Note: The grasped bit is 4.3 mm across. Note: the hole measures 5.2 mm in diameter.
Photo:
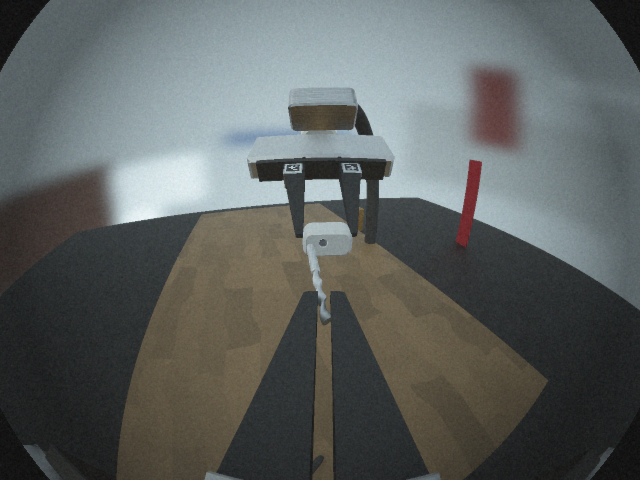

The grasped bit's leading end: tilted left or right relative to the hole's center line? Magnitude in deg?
left, 6°

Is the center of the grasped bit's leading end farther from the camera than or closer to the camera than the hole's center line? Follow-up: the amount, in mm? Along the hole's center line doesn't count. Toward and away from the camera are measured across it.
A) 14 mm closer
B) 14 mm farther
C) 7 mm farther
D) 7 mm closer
D

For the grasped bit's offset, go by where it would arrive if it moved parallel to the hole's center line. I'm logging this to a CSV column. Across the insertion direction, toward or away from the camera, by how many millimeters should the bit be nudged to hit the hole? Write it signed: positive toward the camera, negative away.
-7

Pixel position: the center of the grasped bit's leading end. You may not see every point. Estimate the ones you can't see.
[310, 246]

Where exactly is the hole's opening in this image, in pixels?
[323, 243]

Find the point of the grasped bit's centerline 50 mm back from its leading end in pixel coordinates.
[323, 308]

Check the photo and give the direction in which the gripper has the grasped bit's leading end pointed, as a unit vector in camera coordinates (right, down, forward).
[-0.14, -0.43, 0.89]

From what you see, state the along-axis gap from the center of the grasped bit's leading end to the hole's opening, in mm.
18 mm

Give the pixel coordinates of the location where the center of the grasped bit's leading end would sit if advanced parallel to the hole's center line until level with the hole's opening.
[310, 233]

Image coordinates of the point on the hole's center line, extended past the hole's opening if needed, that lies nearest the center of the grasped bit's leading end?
[324, 257]

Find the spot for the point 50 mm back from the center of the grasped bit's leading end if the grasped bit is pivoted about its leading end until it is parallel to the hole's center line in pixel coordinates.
[309, 309]

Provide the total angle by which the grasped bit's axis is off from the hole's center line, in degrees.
6°
